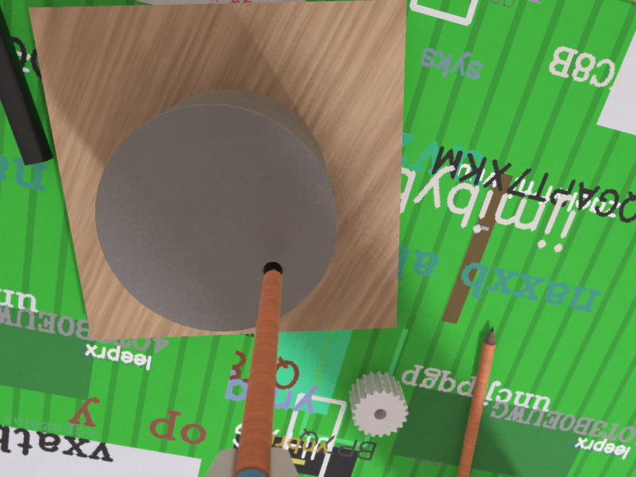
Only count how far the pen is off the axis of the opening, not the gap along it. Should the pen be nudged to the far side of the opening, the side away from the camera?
Yes

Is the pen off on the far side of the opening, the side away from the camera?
No

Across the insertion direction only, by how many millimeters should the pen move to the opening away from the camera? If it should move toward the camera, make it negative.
+4 mm

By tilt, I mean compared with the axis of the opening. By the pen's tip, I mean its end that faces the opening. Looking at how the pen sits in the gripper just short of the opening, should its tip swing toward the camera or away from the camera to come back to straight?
Its tip should swing 2° toward the camera.
